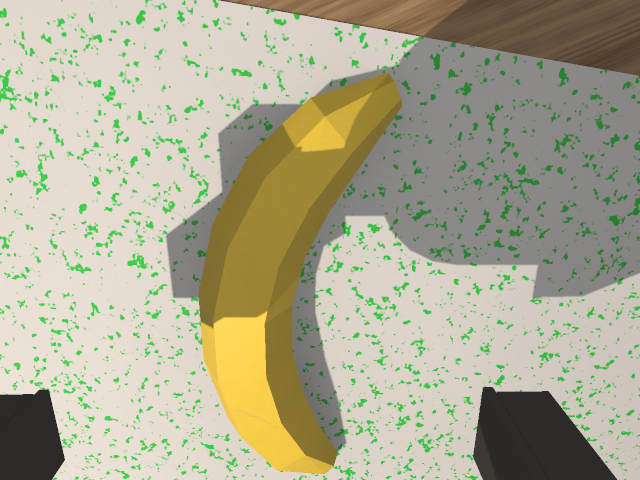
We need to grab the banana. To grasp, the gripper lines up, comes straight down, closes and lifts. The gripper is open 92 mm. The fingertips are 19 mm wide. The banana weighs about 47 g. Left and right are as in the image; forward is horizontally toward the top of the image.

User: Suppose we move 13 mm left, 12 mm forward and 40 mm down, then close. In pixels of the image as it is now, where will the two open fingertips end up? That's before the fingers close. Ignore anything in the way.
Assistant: [79, 294] and [390, 293]

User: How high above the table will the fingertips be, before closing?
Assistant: 7 mm

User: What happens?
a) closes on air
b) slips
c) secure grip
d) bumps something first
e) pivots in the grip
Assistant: c

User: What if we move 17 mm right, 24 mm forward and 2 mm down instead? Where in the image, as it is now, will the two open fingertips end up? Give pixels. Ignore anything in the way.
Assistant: [124, 324] and [567, 323]

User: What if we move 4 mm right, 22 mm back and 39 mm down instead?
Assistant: [149, 394] and [438, 392]

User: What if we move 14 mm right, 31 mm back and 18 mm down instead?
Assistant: [163, 470] and [491, 467]

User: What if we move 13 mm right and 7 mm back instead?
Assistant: [120, 450] and [528, 447]
